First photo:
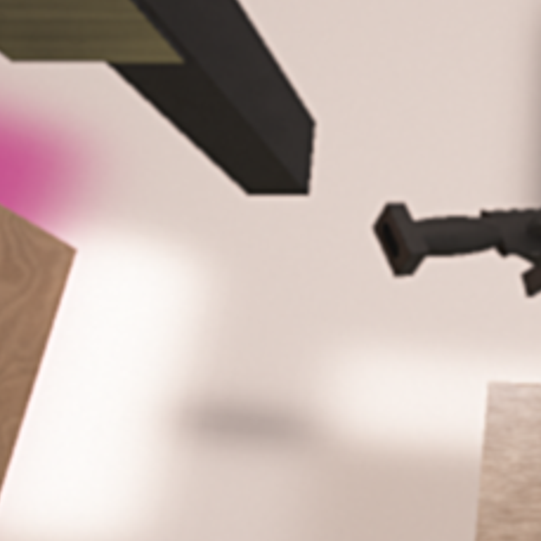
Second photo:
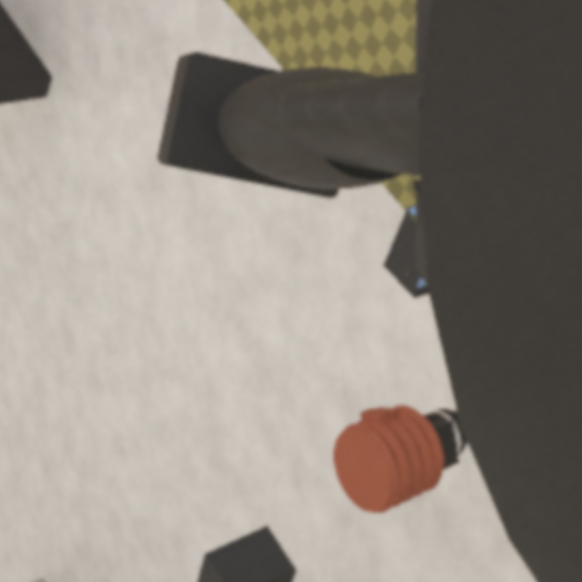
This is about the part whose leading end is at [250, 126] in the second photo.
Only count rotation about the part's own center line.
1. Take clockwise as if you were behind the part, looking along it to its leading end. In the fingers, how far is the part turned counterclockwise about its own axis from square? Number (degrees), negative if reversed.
-12
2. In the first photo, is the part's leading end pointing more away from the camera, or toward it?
Toward
